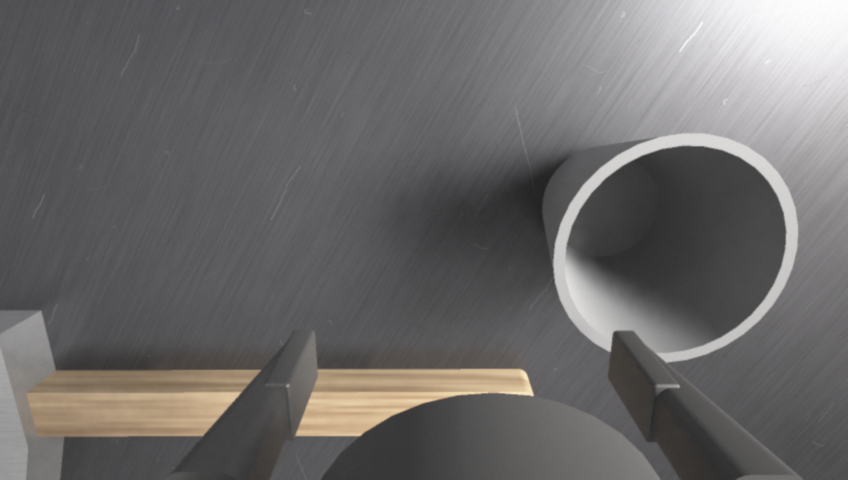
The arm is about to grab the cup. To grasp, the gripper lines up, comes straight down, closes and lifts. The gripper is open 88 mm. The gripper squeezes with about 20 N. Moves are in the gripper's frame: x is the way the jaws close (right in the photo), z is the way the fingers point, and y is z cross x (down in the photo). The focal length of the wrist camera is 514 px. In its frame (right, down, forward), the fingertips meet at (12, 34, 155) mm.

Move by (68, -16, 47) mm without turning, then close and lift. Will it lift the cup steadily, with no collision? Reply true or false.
true
